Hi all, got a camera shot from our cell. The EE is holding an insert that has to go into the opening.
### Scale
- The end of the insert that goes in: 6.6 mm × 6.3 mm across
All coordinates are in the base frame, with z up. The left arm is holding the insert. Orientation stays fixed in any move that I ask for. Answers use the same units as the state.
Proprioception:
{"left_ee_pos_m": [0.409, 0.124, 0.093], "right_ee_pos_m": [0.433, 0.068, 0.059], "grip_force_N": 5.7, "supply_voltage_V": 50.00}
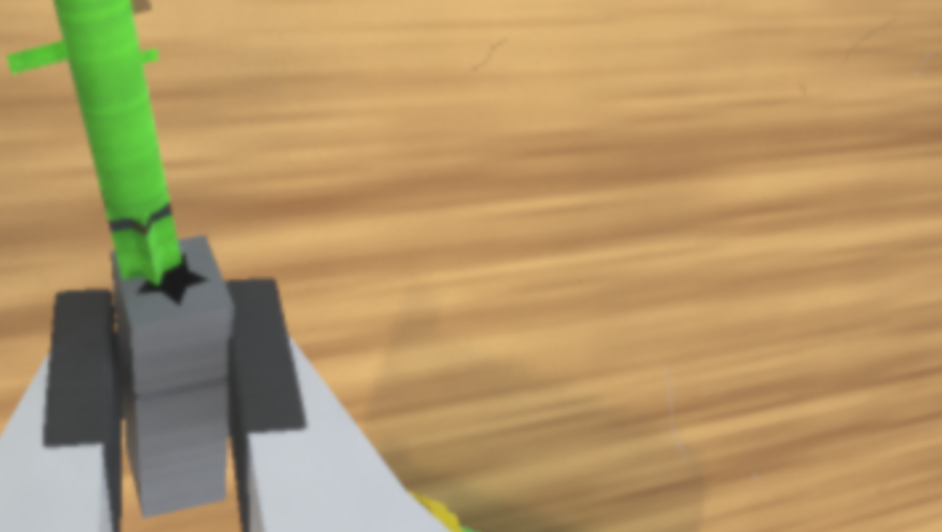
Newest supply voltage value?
50.00 V
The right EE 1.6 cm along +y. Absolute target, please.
[0.433, 0.084, 0.059]
